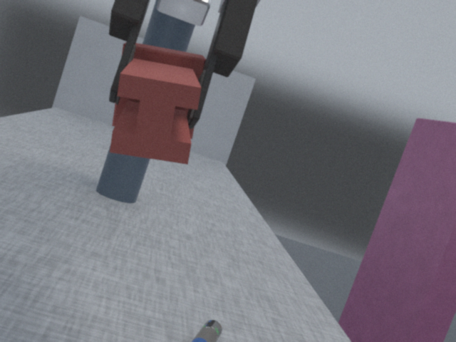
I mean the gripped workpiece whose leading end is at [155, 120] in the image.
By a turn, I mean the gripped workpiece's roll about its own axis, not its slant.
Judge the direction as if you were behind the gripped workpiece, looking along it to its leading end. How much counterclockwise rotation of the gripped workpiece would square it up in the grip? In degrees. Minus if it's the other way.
+9

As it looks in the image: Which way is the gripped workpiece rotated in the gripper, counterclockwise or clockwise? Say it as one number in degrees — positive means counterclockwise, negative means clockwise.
+9

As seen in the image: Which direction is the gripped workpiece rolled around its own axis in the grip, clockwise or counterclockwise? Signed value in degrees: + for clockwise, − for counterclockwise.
-9

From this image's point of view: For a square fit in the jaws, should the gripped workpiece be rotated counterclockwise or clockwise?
Clockwise
